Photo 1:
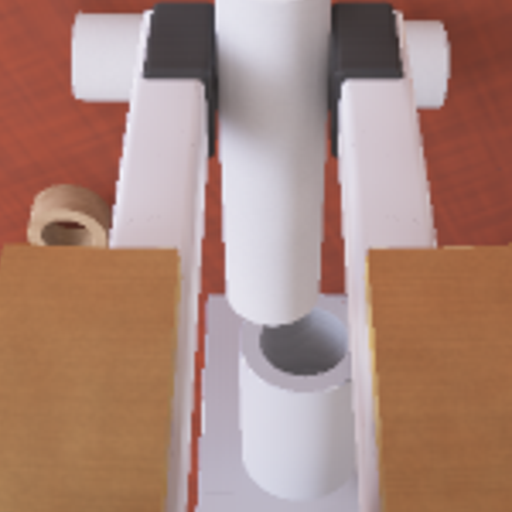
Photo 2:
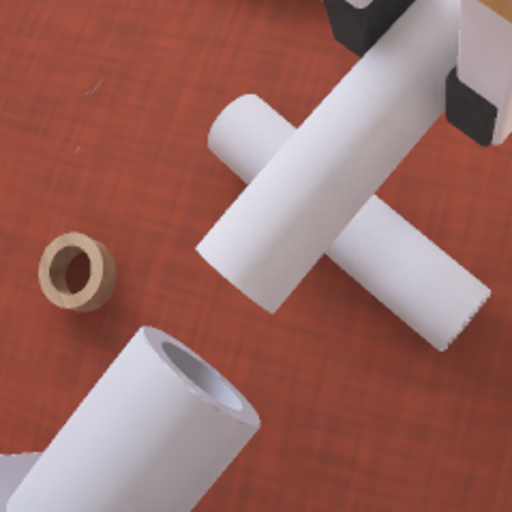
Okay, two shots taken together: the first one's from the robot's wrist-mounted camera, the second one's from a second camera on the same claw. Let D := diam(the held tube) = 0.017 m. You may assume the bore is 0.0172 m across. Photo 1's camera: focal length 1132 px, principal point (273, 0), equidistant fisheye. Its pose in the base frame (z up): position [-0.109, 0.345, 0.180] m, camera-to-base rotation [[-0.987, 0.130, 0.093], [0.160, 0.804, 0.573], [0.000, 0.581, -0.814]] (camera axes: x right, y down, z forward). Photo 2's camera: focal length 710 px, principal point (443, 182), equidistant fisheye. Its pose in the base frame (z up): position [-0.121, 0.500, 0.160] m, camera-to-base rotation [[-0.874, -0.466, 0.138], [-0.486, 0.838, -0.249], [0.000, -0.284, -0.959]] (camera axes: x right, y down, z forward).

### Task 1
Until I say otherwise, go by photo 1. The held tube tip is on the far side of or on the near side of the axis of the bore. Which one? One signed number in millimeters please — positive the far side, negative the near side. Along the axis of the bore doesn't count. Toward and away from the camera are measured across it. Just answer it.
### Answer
-0.2
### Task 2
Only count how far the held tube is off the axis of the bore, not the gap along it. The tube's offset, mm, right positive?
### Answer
-6.0 mm
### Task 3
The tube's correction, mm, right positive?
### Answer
6.0 mm
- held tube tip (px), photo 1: (273, 289)
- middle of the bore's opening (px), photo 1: (304, 340)
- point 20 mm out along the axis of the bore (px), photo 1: (306, 273)
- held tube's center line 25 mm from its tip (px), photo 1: (273, 193)
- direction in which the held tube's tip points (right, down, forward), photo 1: [0.00, 0.81, 0.58]
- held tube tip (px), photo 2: (234, 280)
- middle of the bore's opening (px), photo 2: (202, 375)
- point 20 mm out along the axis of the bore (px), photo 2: (277, 283)
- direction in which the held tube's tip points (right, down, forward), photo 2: [-0.62, 0.75, -0.22]
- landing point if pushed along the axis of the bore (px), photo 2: (176, 351)
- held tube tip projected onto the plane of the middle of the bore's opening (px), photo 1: (273, 340)
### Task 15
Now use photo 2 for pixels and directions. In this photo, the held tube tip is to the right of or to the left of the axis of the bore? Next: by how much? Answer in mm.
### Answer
left, 5.7 mm
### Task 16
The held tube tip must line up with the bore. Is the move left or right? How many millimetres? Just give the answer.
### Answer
right, 5.7 mm
